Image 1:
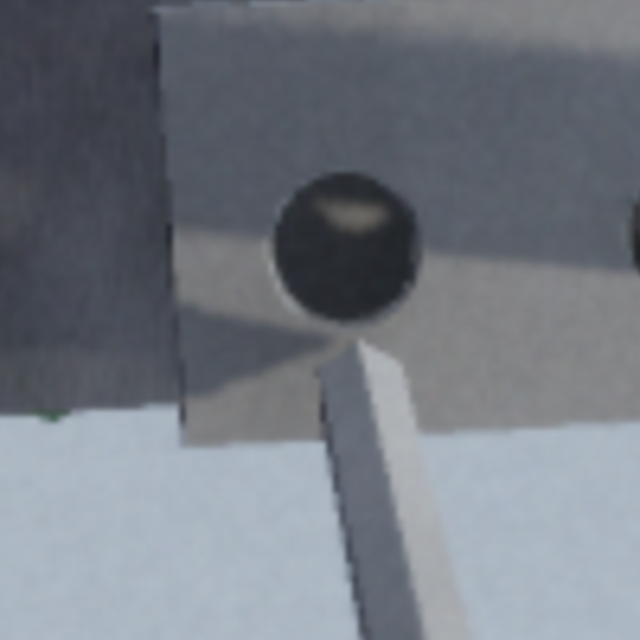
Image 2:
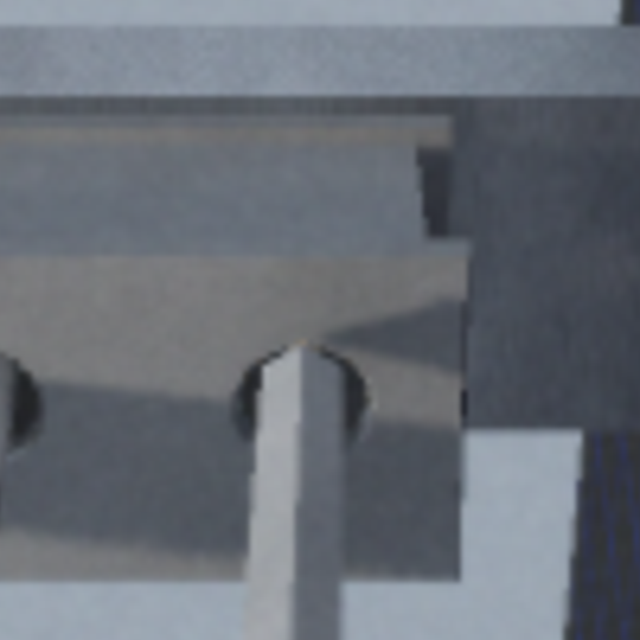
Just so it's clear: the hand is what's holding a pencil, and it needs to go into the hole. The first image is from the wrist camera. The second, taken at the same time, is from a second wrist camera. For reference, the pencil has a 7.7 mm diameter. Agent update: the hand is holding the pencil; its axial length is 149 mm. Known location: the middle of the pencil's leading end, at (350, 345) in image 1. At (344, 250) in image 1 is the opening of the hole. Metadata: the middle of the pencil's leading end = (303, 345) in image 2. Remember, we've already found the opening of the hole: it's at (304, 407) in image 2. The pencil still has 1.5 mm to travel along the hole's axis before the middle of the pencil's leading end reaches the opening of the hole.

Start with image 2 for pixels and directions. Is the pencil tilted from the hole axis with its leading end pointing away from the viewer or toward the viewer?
away

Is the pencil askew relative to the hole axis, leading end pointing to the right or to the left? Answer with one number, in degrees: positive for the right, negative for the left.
+1

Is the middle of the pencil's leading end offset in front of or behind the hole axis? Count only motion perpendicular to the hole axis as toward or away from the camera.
in front

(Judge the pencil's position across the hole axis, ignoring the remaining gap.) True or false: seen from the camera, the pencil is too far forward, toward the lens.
True
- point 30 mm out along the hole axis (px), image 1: (358, 308)
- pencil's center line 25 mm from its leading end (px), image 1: (374, 453)
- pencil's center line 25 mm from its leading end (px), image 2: (299, 453)
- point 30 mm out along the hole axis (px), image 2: (310, 597)
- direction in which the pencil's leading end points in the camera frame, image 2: [0.03, -0.27, 0.96]
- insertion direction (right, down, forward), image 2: [0.00, -0.42, 0.91]
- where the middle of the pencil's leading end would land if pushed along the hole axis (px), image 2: (303, 336)
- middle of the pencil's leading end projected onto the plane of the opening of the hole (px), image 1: (350, 342)

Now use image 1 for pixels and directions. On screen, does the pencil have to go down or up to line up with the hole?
Up

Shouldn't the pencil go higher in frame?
Yes
